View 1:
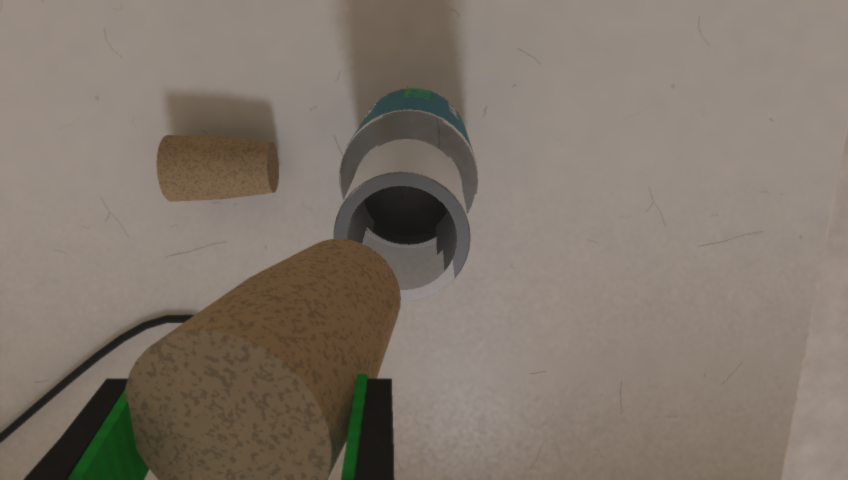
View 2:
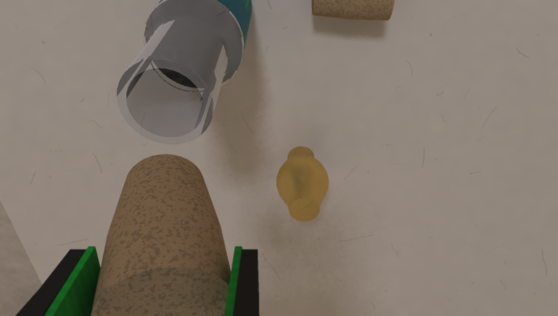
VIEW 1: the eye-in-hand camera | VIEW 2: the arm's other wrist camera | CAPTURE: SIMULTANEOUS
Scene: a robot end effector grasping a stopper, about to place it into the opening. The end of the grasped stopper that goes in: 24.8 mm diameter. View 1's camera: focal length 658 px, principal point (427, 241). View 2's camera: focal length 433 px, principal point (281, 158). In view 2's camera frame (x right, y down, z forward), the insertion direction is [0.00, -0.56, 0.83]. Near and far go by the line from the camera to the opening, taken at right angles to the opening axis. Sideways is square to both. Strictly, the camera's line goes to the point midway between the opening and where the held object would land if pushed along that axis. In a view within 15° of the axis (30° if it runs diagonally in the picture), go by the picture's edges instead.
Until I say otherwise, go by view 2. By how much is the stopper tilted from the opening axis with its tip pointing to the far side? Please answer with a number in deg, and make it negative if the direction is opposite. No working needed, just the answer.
+6

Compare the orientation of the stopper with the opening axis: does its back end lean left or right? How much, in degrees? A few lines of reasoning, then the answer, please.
Tip at (165, 186)
30 mm back along its center line: (166, 273)
If it were straight, that would be at (132, 276)
The difference has a component of 29.6 px right
At about 4.96 px/mm, that's 29.6 / 4.96 = 6.0 mm
Its back end leans asin(6.0 / 30) = 12° that way, so its tip points left
=> 12° right

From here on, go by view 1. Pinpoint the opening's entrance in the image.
(401, 239)

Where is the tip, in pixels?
(345, 293)

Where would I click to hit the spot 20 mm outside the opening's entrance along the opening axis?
(398, 271)

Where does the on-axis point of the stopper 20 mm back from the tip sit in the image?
(298, 347)

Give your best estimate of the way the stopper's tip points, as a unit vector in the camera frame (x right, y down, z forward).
[0.23, -0.32, 0.92]

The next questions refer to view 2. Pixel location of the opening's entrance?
(165, 104)

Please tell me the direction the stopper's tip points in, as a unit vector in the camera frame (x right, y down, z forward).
[-0.23, -0.54, 0.81]

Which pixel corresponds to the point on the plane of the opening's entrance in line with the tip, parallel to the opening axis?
(191, 114)

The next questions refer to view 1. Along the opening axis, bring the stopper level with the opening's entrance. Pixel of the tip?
(365, 224)
